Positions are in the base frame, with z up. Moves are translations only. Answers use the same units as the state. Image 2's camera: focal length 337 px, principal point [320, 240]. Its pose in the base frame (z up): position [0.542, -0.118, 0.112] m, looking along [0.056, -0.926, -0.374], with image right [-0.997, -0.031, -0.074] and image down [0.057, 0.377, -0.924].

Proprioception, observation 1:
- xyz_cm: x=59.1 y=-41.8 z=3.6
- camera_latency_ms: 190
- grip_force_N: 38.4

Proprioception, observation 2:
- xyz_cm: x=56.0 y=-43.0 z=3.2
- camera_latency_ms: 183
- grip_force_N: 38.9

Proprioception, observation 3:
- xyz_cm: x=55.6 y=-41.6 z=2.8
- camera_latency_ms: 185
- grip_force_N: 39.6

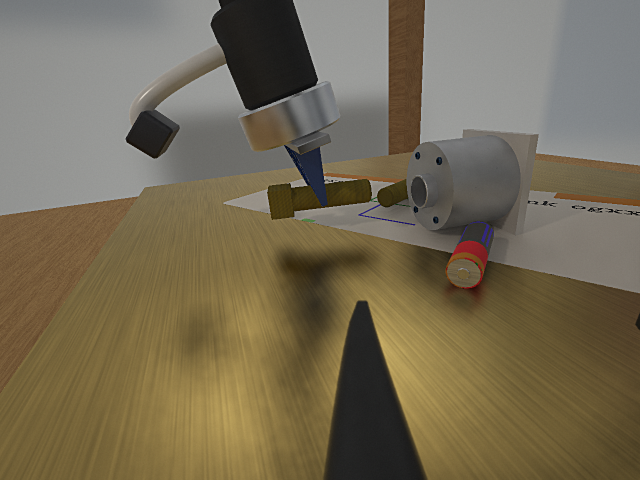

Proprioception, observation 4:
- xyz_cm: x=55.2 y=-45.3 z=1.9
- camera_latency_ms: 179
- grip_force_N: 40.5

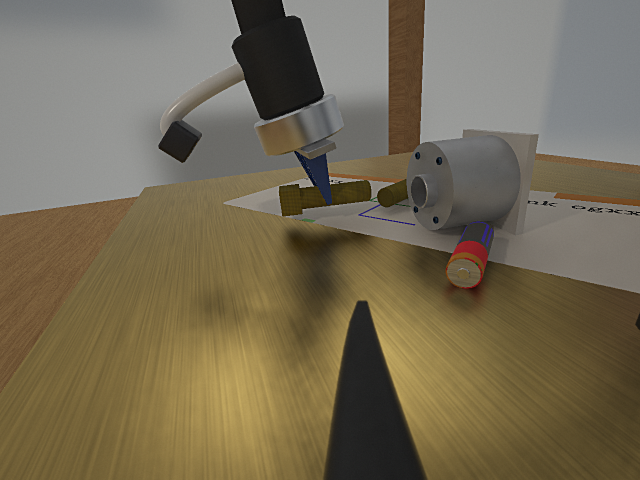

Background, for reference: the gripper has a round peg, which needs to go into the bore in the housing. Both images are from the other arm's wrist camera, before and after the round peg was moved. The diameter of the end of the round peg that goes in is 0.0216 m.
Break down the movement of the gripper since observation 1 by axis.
x=-3.9 y=-3.5 z=-1.7

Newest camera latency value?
179 ms

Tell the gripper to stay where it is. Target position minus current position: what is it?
x=0.0 y=0.0 z=0.0
